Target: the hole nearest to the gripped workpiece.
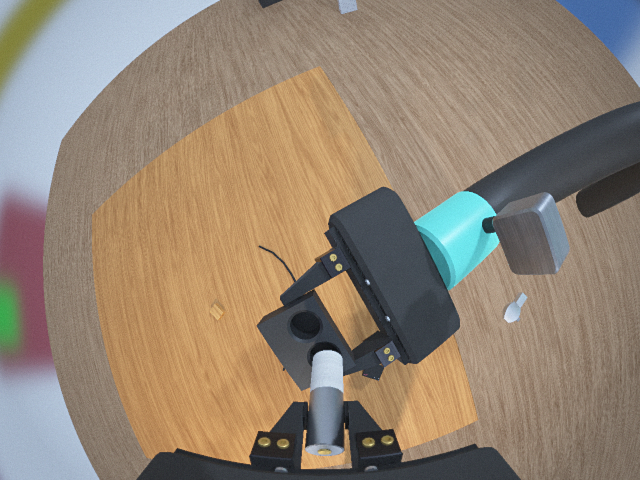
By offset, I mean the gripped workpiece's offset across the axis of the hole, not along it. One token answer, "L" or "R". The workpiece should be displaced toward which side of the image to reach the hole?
L

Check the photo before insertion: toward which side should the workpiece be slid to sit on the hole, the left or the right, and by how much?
The left, 2.4 mm

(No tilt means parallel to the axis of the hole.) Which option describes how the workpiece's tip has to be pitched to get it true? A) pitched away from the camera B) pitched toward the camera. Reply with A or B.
A

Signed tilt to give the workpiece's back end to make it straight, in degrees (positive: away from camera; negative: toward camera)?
-22°

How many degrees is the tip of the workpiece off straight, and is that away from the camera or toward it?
22°, toward the camera

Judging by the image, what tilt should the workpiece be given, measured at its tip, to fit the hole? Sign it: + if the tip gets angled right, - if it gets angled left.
-2°
